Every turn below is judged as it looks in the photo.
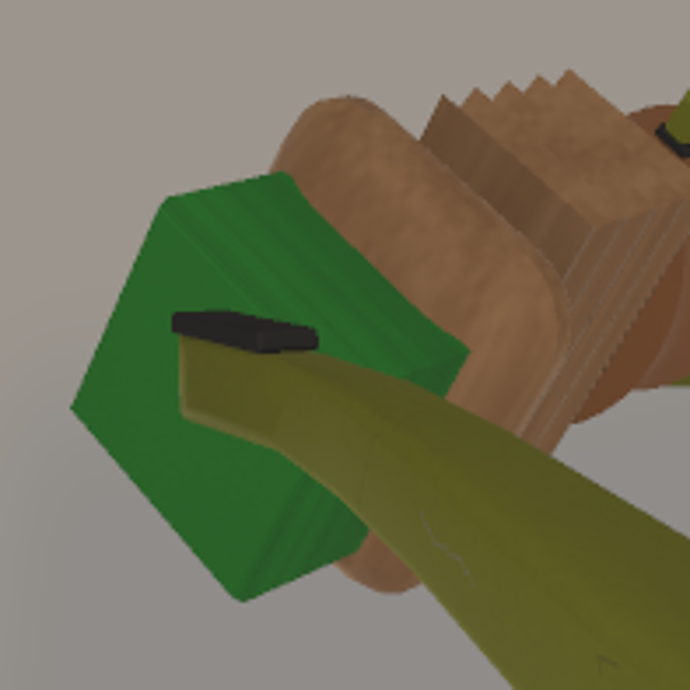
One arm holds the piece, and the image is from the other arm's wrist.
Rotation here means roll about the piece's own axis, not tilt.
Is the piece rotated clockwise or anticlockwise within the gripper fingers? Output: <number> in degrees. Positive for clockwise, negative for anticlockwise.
-2.8
